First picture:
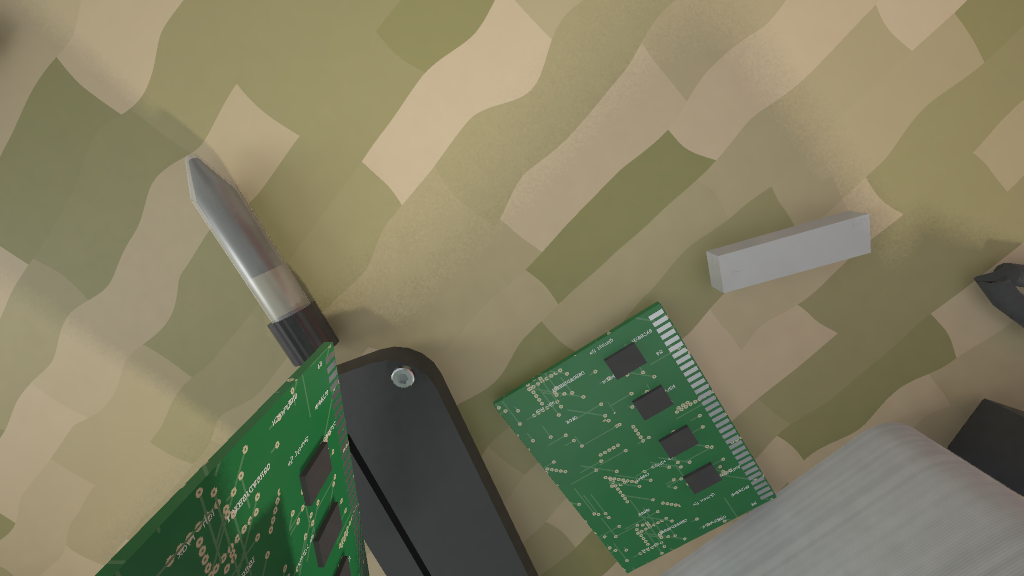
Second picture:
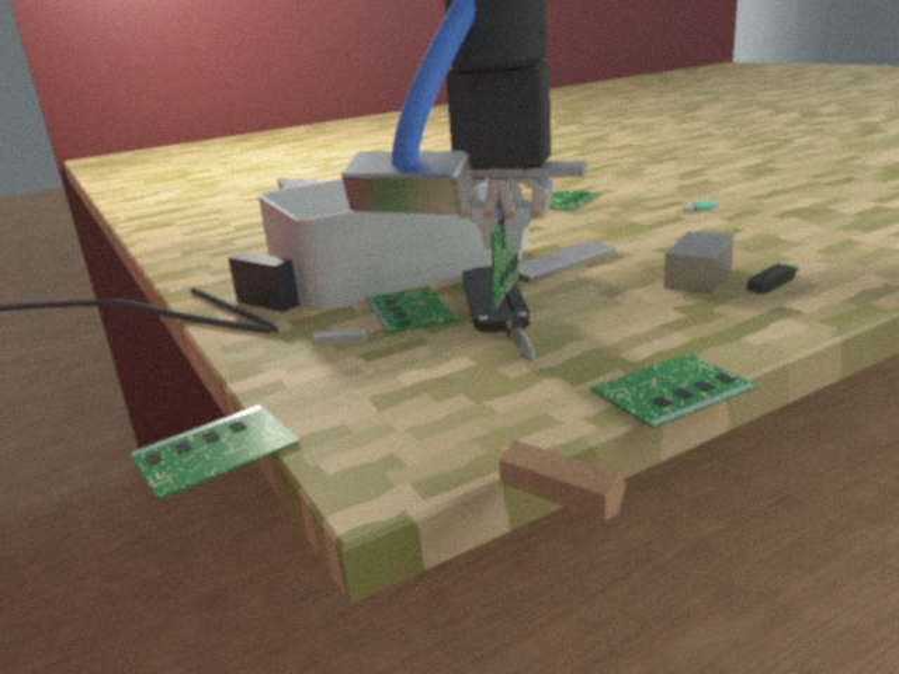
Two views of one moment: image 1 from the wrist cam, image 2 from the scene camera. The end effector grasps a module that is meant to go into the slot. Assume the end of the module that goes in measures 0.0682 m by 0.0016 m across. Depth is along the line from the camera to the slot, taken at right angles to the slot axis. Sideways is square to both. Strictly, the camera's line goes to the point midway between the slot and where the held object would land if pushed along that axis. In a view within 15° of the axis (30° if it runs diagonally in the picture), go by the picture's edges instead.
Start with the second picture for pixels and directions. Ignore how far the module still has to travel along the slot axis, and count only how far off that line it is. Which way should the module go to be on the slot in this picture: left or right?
left
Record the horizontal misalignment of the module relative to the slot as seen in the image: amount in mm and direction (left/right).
0.8 mm right
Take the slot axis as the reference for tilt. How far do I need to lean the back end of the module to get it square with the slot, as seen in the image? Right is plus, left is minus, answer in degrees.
-2°
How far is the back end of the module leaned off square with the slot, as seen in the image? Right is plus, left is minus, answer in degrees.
2°
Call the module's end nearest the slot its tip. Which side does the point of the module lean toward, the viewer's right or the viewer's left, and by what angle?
The viewer's left, 2°
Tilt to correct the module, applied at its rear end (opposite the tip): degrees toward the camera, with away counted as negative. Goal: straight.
2°
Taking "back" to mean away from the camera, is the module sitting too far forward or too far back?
too far forward
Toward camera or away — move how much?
28.3 mm away from the camera.
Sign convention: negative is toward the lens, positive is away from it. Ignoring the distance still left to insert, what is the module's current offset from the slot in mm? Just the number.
-28.3
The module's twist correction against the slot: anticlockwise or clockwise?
The twist correction is anticlockwise.
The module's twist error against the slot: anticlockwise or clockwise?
The twist error is clockwise.
